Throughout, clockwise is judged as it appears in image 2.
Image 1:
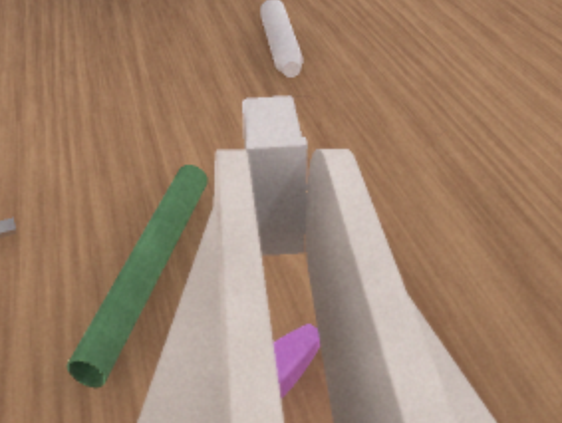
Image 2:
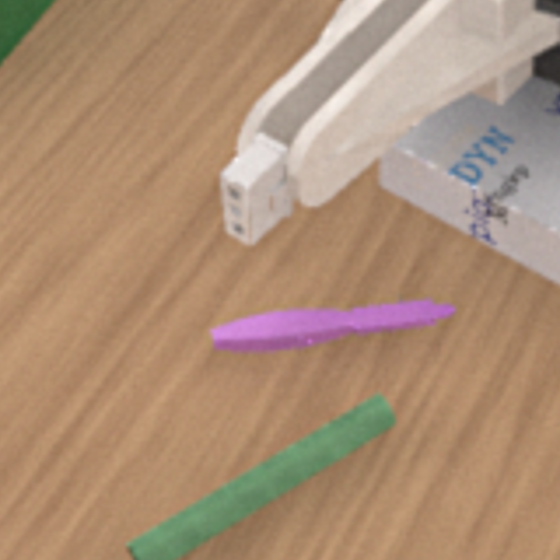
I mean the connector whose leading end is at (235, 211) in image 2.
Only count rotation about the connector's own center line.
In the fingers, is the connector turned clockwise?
Yes

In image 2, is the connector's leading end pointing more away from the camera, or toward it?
Toward
